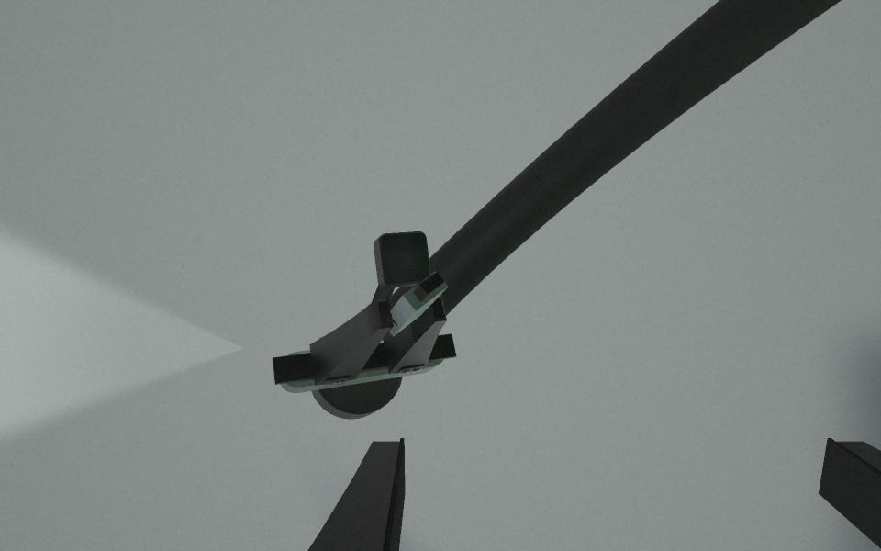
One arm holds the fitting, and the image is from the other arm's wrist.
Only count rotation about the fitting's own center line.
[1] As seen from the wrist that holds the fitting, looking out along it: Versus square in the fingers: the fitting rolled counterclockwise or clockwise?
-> Clockwise

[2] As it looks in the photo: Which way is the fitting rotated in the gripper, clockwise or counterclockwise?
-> Counterclockwise
